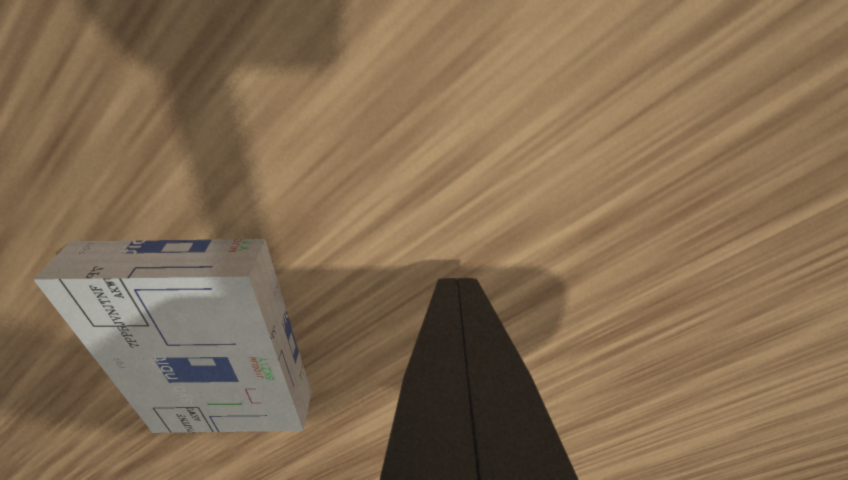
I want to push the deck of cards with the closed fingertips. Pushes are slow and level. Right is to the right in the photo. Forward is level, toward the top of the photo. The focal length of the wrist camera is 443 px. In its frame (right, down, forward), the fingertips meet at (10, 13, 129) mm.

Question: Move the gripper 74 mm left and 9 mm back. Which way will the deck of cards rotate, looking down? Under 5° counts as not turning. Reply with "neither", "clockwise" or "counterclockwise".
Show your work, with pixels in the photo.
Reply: The push goes from (456, 283) to (212, 306).
In the photo, it goes mostly left.
The center of mass is at (201, 348). Projected to the push's height, it's at (198, 355).
The push's line passes above the center of mass.
Pushing left, above the center of mass, turns it counterclockwise.
Answer: counterclockwise
